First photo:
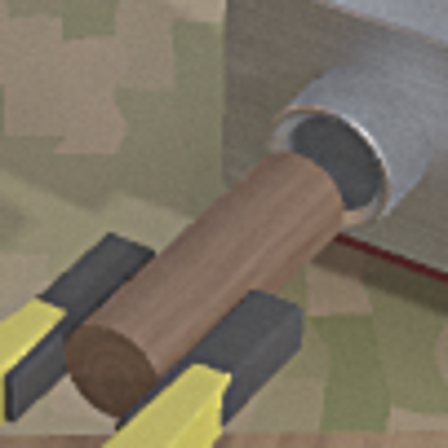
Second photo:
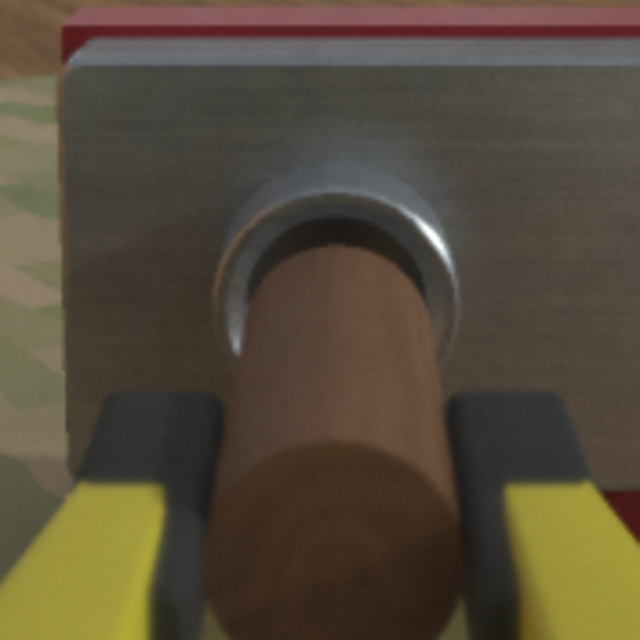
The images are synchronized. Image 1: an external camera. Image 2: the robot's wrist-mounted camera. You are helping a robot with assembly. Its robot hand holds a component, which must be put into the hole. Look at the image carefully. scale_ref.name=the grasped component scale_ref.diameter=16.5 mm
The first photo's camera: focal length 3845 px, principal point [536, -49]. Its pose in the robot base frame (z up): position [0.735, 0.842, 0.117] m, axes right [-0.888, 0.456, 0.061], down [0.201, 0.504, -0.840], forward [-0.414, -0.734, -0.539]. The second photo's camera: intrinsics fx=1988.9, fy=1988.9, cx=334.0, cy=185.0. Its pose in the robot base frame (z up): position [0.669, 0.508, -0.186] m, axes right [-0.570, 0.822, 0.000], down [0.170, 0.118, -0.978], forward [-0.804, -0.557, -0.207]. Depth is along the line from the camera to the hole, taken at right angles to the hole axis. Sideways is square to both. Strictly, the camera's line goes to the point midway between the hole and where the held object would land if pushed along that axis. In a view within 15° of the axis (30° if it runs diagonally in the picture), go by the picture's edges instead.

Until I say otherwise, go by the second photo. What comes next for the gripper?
It's lined up and straight, so guide it straight in.
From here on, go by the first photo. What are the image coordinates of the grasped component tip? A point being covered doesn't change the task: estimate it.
[297, 198]
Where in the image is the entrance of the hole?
[326, 169]
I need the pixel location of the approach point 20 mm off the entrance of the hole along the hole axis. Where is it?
[258, 234]
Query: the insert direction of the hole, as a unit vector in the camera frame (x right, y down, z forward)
[0.47, -0.45, 0.76]
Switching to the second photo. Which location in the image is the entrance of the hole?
[336, 309]
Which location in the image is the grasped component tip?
[336, 337]
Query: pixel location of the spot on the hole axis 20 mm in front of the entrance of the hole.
[335, 375]
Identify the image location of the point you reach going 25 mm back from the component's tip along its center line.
[335, 430]
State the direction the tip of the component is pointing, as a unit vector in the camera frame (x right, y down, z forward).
[0.01, -0.21, 0.98]
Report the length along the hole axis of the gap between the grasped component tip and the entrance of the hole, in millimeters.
9
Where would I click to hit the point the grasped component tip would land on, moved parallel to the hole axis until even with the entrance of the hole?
[336, 310]
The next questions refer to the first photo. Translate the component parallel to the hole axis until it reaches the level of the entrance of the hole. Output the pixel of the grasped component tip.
[326, 170]
